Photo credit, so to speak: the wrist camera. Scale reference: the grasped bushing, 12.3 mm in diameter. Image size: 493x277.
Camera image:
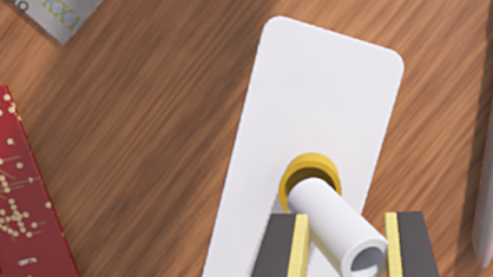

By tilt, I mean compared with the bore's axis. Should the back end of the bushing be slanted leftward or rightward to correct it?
It should be slanted leftward.
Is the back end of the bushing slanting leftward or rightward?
It slants rightward.
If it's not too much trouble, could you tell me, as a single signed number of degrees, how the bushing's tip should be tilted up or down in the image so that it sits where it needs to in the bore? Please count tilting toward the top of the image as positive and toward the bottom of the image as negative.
-15°
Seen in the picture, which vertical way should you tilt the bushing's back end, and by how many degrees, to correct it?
Up, 15°
